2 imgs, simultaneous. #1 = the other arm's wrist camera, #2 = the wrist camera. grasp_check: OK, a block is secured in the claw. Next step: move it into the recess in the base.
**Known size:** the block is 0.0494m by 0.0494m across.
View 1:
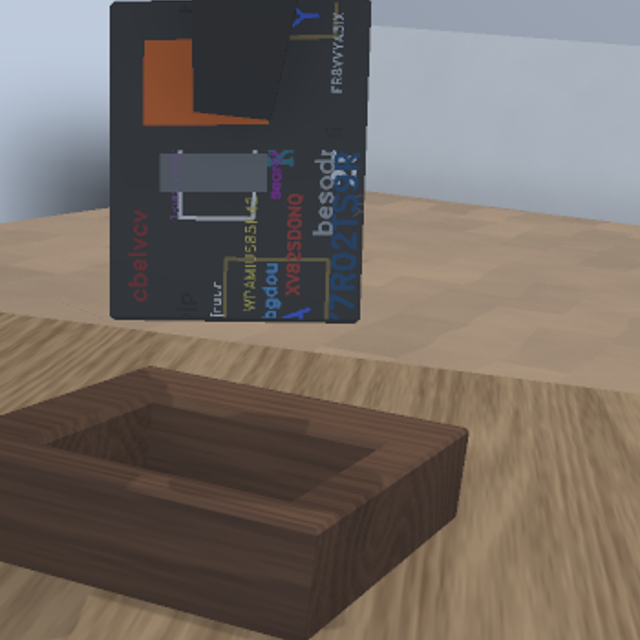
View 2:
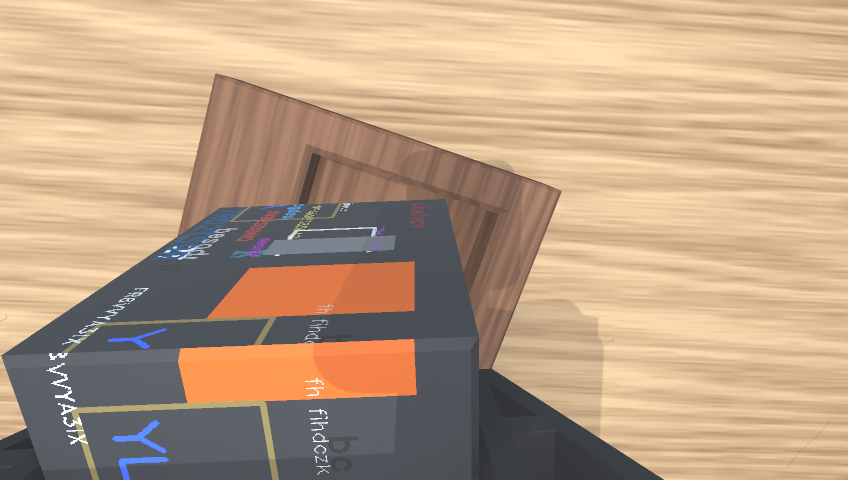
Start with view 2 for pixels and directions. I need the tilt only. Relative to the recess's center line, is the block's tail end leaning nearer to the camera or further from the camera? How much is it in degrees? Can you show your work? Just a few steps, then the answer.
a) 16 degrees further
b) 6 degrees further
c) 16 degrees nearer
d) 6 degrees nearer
If it were straight, the block would be seen about 21° from end-on
It's seen about 27° from end-on
Its tail end leans 27 - 21 = 6° further from the camera, so its leading end points nearer to the camera
Answer: b
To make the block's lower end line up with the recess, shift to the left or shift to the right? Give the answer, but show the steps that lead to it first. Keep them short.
Leading end at (343, 303), recess at (378, 275)
Gap along the axis ≈ 28.4 mm
Pushed straight in, it lands at (354, 269)
Its miss has a component of 24.3 px to the left
Scale that way ≈ 3.42 px/mm
Offset = 24.3 / 3.42 = 7.1 mm
Answer: right
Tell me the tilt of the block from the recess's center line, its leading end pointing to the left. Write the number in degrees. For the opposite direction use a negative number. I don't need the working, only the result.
0
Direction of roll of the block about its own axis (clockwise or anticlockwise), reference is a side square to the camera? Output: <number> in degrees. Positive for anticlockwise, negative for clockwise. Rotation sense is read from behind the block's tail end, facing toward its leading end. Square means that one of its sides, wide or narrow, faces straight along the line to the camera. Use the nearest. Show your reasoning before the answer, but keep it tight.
Across its leading end, its midline runs from (243, 307) to (443, 299)
Square to the camera, that would run from (244, 274) to (438, 331)
So it's rolled about 21° anticlockwise
Answer: 21
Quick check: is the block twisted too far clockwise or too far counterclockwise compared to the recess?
counterclockwise
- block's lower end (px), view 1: (238, 306)
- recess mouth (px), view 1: (212, 440)
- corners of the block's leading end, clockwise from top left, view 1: (140, 291), (348, 293), (354, 323), (114, 320)
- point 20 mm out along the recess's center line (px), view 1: (222, 349)
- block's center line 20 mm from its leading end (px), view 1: (240, 211)
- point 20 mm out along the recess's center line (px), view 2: (374, 299)
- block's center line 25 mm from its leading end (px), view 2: (325, 362)
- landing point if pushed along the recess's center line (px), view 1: (224, 434)
